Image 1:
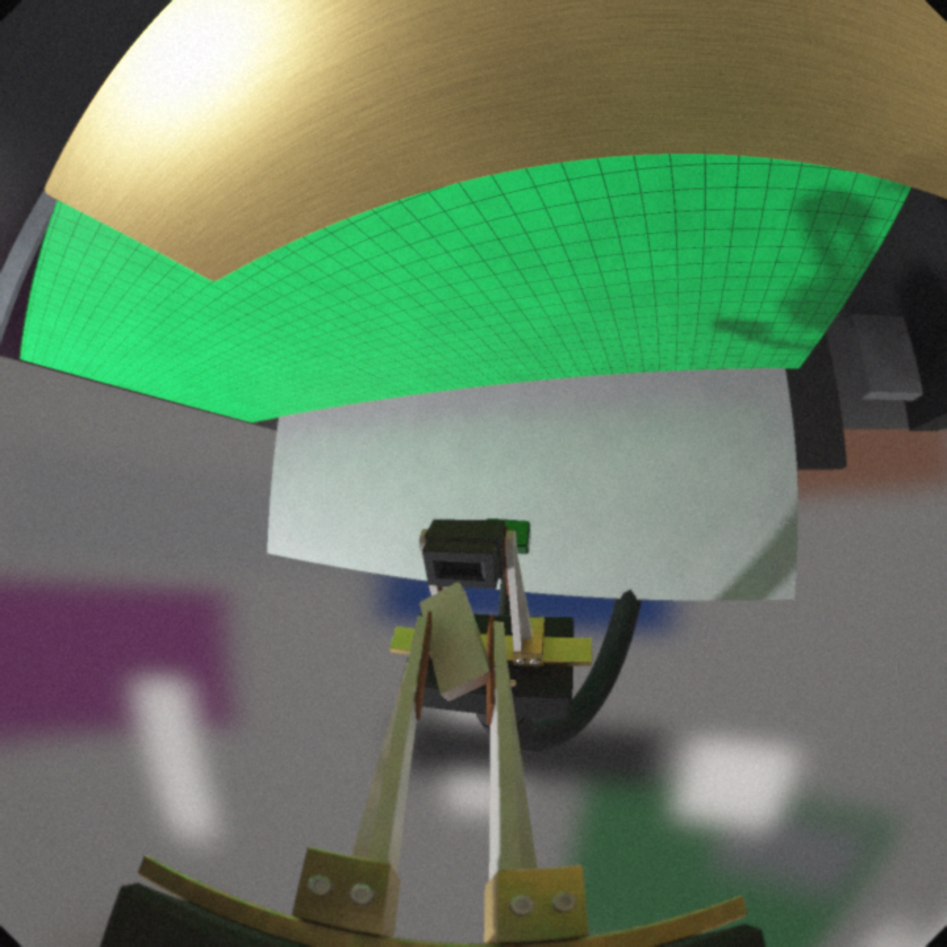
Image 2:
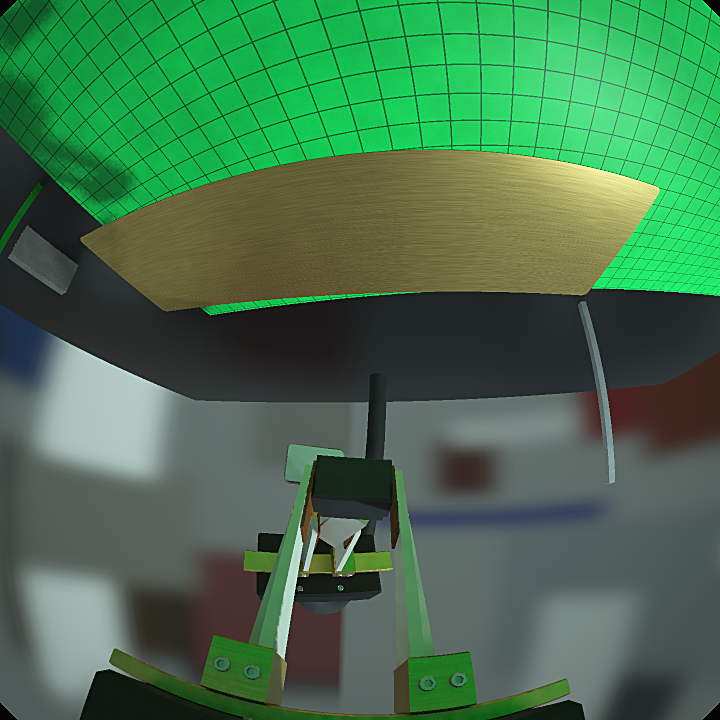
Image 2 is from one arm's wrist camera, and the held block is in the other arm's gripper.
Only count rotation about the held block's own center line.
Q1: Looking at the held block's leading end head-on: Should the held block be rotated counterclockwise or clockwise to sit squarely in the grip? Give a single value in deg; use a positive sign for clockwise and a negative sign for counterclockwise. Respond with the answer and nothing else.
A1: -30.8

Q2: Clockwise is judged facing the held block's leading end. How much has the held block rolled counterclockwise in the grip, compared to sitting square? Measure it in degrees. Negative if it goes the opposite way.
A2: -30.8

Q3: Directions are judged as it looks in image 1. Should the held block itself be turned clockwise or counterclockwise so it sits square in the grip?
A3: clockwise
